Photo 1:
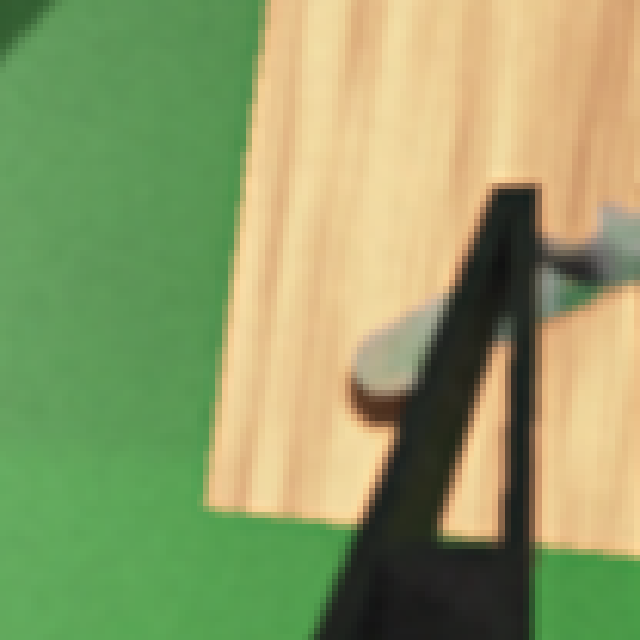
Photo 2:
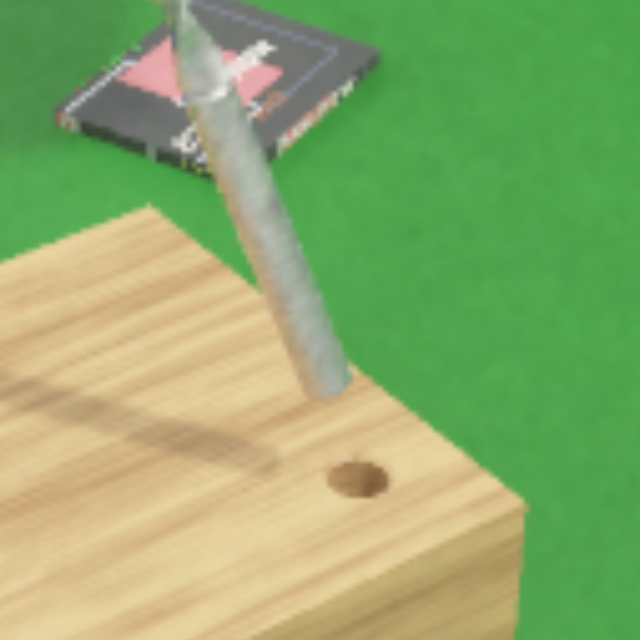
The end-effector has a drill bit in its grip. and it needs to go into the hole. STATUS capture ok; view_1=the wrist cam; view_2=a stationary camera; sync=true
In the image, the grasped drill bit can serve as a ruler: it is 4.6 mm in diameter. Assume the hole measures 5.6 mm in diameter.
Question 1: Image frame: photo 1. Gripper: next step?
Swing the drill bit's tail end 16° to the left and 13° toward the bottom of the picture, pivoting on its leading end. Shift the drill bit 0.7 mm to the left and 3.6 mm toward the bottom of the picture. Then guide it straight in.
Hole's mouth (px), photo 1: (383, 390)
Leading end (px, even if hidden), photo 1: (382, 362)
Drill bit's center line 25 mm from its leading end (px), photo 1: (467, 319)
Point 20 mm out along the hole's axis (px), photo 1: (362, 435)
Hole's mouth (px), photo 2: (359, 475)
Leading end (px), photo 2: (329, 387)
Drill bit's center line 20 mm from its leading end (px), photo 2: (253, 201)
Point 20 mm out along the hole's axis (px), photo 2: (369, 292)
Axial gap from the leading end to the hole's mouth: 11.2 mm
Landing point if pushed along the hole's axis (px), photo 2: (324, 488)
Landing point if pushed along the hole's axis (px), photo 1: (393, 341)
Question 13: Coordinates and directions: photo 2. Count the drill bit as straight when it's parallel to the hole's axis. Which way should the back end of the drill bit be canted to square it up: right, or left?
It should be canted right.
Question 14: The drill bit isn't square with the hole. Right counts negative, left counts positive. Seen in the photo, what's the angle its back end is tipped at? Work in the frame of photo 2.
21°
